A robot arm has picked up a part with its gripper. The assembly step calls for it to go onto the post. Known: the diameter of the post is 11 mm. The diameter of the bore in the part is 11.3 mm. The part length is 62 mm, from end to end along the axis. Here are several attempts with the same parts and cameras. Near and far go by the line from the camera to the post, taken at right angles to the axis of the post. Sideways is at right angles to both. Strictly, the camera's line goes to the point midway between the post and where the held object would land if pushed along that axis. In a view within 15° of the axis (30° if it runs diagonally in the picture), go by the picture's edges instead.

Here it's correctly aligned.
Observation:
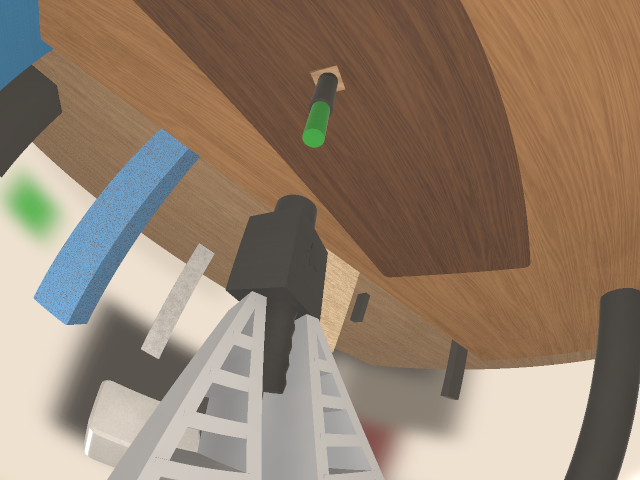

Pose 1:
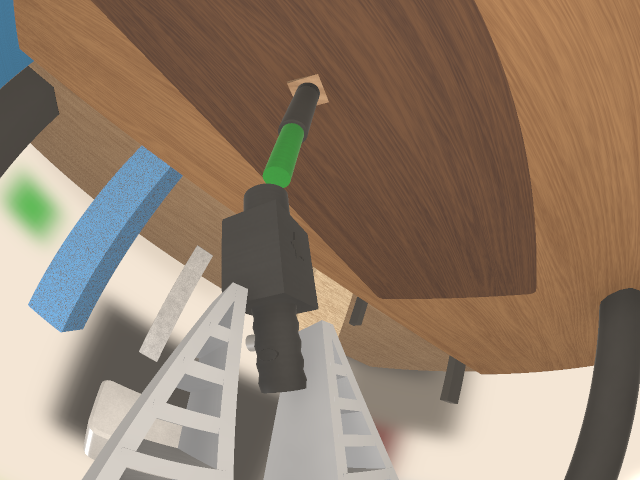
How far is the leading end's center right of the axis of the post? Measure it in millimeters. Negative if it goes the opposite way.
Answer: -1.4
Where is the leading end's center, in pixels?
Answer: (265, 197)
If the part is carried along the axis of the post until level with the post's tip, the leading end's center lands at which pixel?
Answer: (274, 173)

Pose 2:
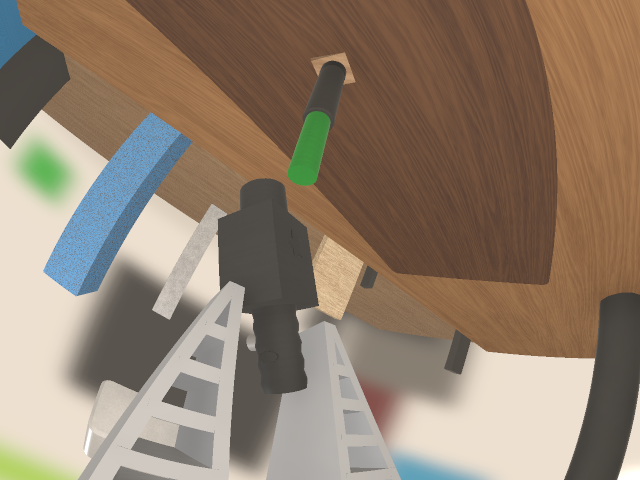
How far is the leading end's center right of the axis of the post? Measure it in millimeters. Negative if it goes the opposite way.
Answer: -11.4
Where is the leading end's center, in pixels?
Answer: (262, 191)
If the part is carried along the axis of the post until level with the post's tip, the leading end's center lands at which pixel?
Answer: (272, 165)
